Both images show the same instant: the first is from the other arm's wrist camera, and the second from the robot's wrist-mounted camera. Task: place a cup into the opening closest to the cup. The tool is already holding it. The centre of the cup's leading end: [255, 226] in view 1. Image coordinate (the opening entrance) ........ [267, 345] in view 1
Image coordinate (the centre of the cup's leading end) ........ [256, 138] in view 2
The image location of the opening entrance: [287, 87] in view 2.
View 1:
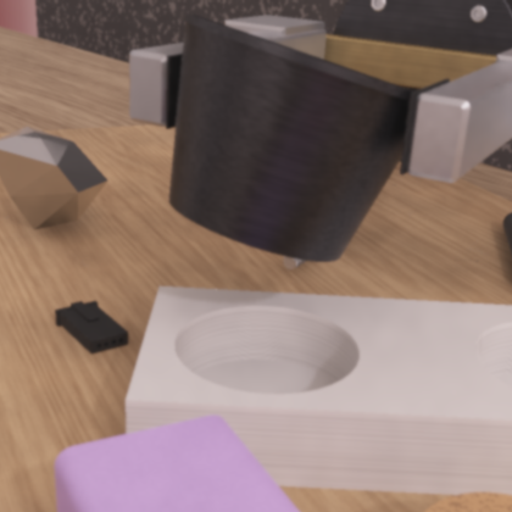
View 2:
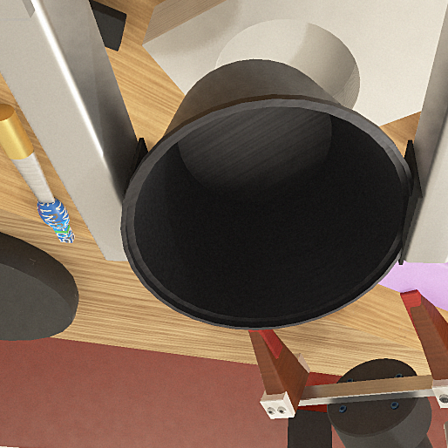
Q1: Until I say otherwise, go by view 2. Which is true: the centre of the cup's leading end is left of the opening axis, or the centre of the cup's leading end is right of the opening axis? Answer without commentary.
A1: left
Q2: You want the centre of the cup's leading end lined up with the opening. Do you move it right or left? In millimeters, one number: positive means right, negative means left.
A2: 8.7
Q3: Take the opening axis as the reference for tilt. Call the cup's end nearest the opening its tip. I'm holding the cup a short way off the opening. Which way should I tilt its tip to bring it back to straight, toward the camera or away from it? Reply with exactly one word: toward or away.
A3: toward
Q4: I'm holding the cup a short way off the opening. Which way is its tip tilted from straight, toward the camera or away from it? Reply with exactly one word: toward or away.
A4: away
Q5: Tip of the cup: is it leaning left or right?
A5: Left.
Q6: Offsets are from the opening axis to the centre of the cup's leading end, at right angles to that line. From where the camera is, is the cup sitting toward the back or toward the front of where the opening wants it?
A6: front
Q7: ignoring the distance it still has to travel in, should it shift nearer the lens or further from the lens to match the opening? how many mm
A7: further from the lens, 4.5 mm
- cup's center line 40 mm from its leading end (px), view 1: [306, 74]
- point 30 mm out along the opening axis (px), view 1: [274, 240]
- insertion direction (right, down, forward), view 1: [-0.06, 0.90, 0.43]
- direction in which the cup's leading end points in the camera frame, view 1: [-0.31, 0.90, 0.29]
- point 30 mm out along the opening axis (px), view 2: [284, 150]
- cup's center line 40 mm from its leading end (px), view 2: [273, 223]
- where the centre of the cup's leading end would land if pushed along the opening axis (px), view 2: [261, 73]
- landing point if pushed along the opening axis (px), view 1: [249, 330]
